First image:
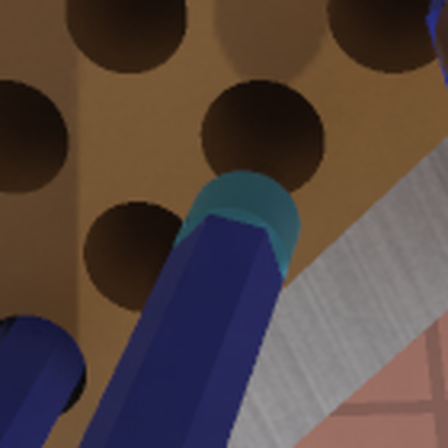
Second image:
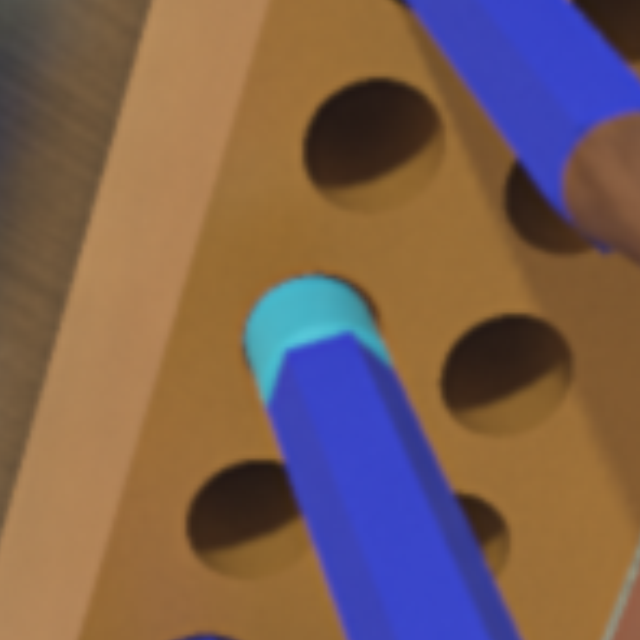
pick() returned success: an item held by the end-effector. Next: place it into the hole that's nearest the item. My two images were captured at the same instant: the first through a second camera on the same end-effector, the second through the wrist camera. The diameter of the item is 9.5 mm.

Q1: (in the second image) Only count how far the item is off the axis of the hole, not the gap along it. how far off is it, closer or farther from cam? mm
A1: closer, 4.7 mm
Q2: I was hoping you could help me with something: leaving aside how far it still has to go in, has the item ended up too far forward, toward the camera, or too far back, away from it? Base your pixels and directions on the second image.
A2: forward
